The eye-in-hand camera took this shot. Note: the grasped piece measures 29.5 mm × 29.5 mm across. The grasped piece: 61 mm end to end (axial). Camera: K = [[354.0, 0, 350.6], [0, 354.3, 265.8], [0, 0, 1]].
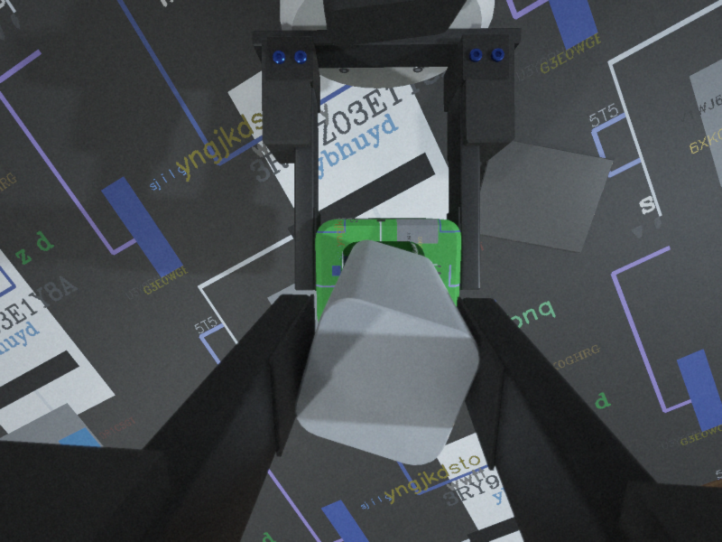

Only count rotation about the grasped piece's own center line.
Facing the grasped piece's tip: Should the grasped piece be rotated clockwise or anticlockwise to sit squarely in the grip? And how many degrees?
Clockwise, 17 degrees

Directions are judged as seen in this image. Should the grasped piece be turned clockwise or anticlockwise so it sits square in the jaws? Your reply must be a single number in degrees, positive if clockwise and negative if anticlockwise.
-17

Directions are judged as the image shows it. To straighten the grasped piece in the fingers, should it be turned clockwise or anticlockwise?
Anticlockwise
